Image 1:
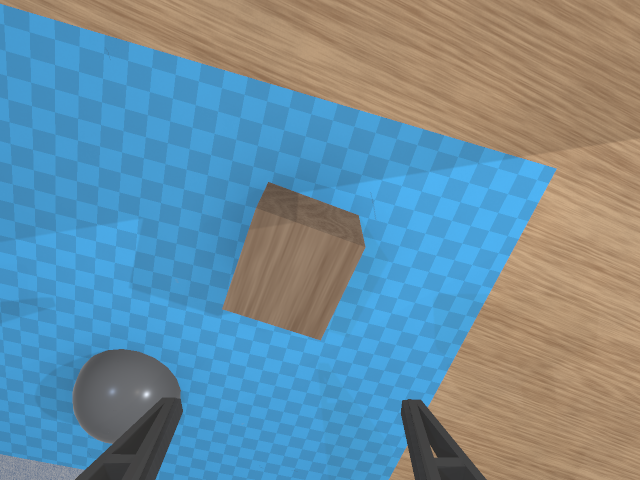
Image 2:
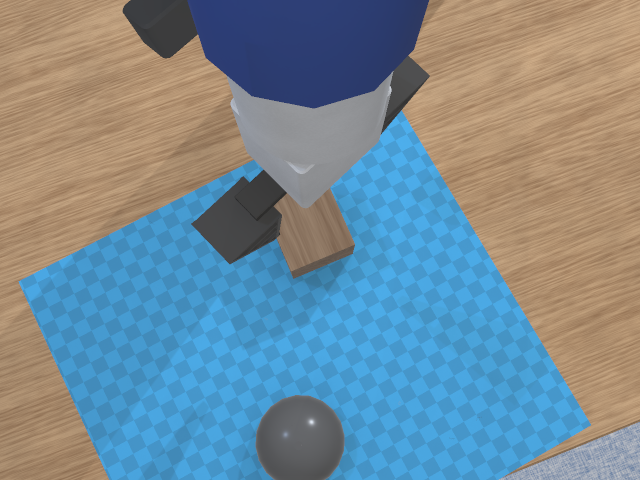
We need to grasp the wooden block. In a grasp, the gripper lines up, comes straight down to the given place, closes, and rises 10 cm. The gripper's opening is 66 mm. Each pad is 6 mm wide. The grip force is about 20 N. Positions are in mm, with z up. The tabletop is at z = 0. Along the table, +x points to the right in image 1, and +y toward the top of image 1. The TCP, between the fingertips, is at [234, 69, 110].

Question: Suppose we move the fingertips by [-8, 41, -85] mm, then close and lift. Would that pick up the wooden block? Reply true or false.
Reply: false

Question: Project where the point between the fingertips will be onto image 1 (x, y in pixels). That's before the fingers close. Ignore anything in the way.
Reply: [285, 190]

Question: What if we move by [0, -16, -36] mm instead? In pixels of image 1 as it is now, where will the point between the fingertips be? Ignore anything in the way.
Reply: [299, 363]

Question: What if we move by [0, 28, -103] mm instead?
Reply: [305, 204]
